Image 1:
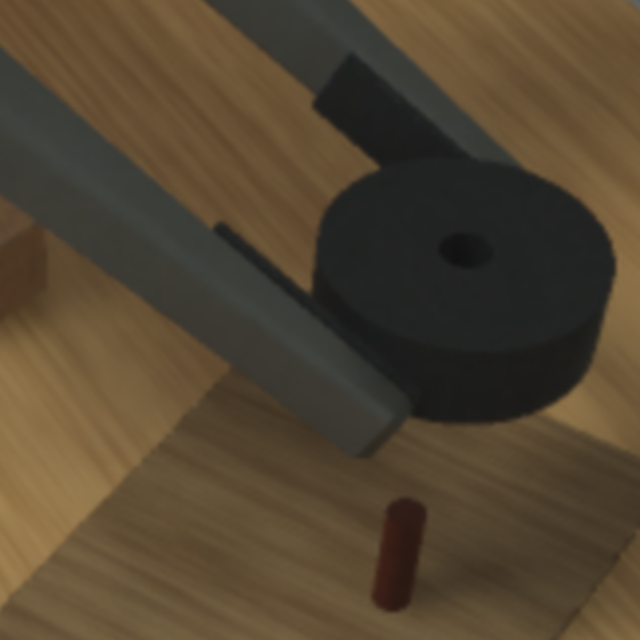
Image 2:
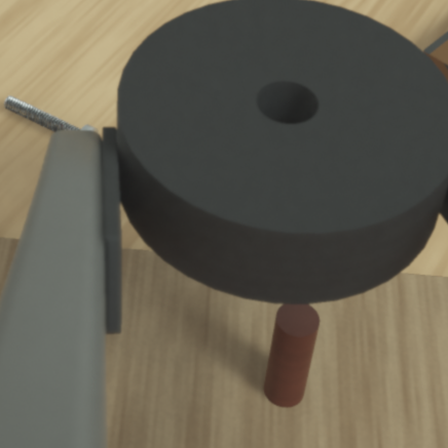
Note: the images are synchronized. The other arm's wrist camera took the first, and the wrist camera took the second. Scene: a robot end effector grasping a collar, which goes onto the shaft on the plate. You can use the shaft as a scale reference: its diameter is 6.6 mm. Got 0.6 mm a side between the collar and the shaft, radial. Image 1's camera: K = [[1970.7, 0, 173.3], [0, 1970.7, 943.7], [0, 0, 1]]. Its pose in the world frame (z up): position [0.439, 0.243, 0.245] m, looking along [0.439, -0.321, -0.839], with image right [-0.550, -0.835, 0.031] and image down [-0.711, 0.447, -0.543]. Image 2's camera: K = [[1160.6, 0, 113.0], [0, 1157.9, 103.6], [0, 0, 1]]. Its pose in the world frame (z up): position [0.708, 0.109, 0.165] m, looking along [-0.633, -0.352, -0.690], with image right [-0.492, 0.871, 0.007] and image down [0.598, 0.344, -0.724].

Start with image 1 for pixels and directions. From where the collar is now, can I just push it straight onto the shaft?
No. Move the collar 2 mm left and 6 mm toward the camera. Then guide it straight on.
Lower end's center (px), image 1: (452, 326)
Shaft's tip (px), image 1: (406, 512)
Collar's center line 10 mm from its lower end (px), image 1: (462, 269)
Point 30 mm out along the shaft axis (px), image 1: (433, 362)
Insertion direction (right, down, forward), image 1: [-0.03, 0.54, 0.84]
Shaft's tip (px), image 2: (297, 318)
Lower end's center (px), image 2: (276, 175)
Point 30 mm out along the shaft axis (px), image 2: (324, 183)
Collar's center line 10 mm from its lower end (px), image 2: (284, 121)
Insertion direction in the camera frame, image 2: [-0.01, 0.72, 0.69]
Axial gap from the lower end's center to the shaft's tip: 32 mm
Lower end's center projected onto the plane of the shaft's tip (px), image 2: (254, 319)
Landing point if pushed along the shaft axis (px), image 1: (422, 486)
